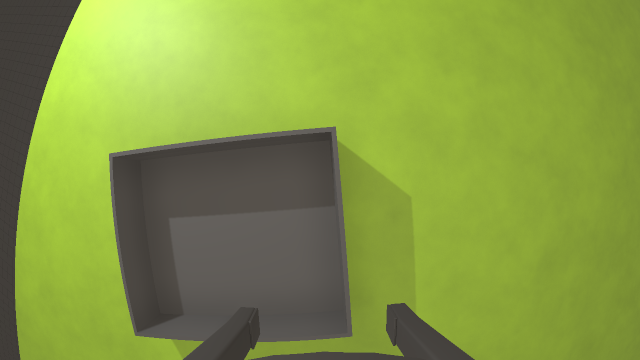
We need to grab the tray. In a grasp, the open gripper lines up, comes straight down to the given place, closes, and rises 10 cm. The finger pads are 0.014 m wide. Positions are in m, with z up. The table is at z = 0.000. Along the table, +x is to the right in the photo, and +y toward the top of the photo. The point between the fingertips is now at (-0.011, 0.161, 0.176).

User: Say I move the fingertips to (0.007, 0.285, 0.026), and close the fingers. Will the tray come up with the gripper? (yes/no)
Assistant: no

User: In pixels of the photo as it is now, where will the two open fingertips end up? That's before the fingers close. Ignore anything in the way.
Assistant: (308, 119) and (372, 118)
